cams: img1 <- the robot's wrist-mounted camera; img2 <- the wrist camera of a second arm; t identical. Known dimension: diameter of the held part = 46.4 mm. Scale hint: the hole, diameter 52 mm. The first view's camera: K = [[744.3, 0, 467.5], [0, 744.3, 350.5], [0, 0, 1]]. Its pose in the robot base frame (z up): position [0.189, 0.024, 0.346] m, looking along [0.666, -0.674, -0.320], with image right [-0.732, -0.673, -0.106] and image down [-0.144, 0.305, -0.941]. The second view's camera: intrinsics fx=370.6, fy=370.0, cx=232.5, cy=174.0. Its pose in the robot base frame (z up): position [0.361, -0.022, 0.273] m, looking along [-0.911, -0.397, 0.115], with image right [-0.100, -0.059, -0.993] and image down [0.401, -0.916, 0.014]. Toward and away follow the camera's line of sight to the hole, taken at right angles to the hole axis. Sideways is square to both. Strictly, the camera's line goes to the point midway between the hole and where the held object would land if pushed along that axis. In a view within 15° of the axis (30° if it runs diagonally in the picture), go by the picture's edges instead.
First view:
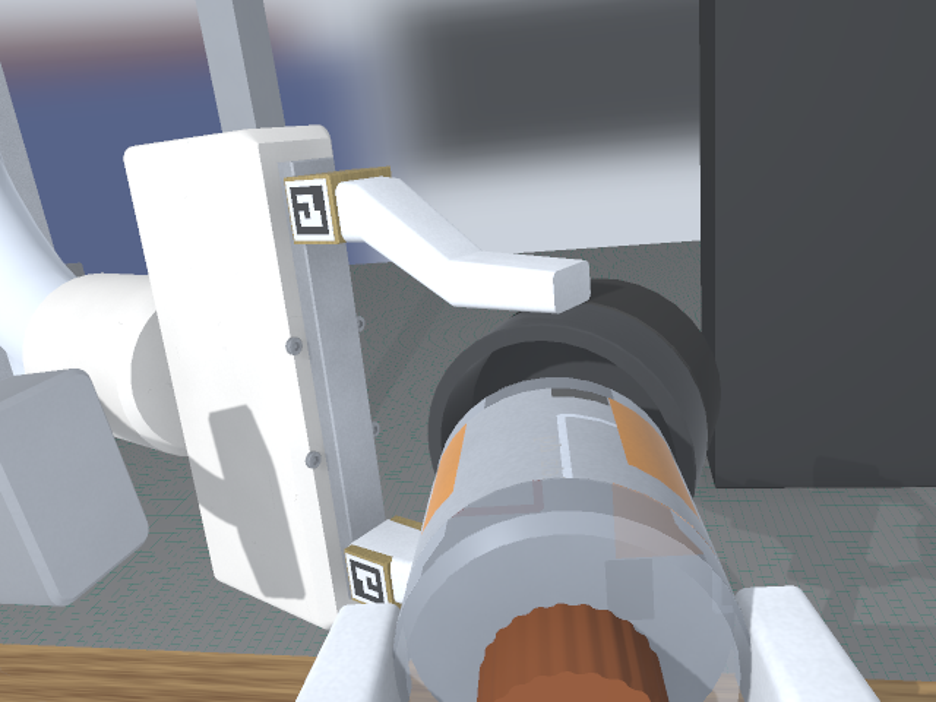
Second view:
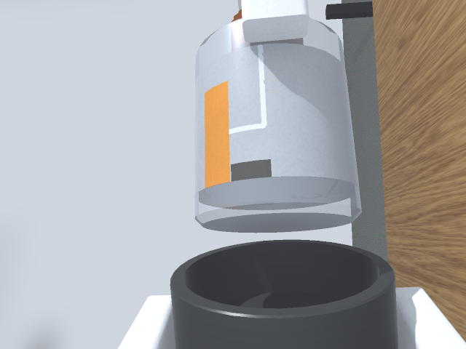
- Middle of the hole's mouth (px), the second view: (278, 266)
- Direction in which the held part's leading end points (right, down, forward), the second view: [0.02, 0.97, -0.26]

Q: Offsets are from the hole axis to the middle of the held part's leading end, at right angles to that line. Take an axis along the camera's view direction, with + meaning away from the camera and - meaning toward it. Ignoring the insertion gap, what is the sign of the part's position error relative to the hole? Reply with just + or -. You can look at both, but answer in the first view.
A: -
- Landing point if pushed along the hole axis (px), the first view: (570, 462)

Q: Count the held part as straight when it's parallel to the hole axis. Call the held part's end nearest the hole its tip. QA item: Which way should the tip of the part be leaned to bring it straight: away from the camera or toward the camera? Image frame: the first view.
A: The tip should be leaned 10.9° toward the camera.

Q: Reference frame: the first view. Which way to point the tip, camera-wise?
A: Toward the camera.
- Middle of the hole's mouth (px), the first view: (551, 458)
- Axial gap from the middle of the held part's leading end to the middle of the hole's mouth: 11 mm
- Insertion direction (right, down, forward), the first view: [0.40, -0.29, 0.87]
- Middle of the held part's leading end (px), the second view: (276, 224)
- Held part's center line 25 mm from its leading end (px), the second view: (272, 141)

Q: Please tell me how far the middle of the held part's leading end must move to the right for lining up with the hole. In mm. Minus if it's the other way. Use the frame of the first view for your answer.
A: -4

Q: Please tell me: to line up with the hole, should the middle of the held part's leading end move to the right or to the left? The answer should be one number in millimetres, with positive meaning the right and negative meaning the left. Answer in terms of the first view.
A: -4
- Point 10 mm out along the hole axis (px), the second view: (275, 231)
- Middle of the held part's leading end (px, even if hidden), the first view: (554, 485)
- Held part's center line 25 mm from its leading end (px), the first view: (560, 555)
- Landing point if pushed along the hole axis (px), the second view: (279, 262)
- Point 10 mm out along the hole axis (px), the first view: (536, 479)

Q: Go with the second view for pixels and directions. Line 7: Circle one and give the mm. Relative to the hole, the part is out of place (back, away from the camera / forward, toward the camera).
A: Back, away from the camera, 4 mm

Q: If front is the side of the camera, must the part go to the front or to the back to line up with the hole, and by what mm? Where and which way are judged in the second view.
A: To the front, 4 mm.
